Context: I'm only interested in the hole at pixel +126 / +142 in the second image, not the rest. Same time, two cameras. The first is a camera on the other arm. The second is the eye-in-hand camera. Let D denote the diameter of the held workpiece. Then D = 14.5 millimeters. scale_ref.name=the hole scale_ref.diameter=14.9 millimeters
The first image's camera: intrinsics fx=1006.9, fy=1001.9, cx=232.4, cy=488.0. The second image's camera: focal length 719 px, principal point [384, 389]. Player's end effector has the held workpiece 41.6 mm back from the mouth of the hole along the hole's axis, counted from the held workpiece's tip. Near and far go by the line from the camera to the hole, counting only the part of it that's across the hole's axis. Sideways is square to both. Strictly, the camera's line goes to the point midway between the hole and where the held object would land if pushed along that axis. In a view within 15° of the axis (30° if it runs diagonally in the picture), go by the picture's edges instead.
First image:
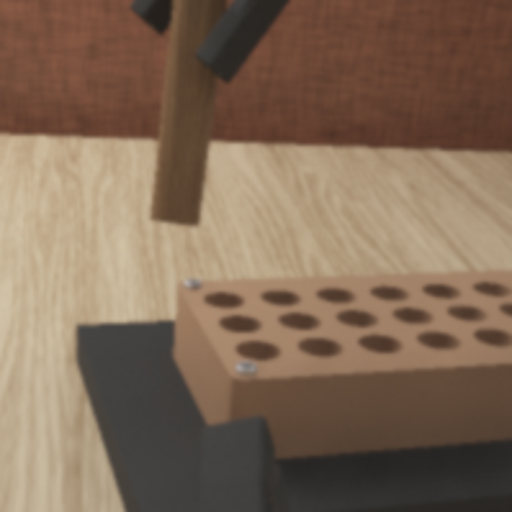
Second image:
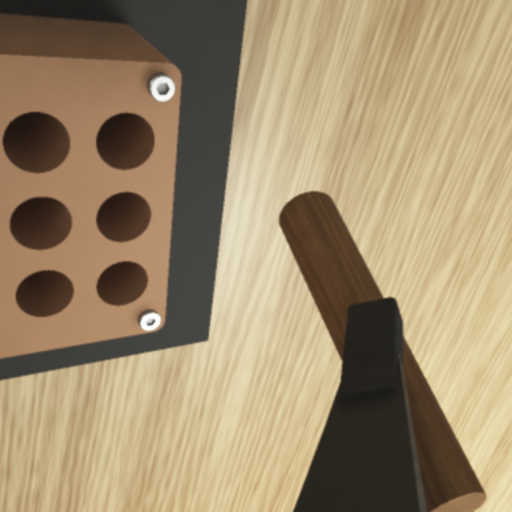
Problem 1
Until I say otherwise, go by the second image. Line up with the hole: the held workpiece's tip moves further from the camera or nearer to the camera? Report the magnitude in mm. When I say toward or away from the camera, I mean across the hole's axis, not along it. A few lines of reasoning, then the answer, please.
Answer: The second image: tip at [307, 214], hole at [126, 142]
The first image: tip at [174, 223], hole at [258, 350]
Let g be the gap along the axis, d the offset away from the second image's camera, and s the offset to the right in the second image
s ≈ 19.1 mm
In the second image it looks 37.8 mm out along the axis: 0.51 g + 0.86 d - 0.08 s = 37.8
In the first image it looks 34.3 mm out along the axis: 0.91 g + 0.17 d - 0.38 s = 34.3
Solving: g = 41.8 mm, d = 21.0 mm
Answer: 21.0 mm nearer
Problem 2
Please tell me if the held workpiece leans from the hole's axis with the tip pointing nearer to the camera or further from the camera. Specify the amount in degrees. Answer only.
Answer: 3° nearer
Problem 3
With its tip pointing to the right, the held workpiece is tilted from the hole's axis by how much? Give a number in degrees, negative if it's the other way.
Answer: 16
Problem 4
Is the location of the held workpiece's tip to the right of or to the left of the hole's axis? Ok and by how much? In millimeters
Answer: 19.1 mm right
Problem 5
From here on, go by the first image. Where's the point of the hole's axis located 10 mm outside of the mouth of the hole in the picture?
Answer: [260, 321]
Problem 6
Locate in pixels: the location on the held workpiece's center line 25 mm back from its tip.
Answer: [185, 132]
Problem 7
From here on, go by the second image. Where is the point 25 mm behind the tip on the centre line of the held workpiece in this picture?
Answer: [343, 289]
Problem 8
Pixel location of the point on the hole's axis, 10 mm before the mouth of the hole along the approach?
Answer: [141, 159]
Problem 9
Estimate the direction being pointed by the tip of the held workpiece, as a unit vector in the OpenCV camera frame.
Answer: [-0.39, -0.80, 0.46]
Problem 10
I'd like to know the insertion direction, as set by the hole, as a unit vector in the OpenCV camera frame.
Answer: [-0.58, -0.61, 0.54]
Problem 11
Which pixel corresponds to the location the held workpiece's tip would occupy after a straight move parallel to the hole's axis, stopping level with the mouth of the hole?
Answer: [228, 142]
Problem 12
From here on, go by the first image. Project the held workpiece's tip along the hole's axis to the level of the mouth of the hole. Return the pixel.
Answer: [169, 354]
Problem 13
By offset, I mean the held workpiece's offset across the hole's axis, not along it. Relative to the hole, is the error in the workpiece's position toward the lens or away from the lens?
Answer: Toward the lens
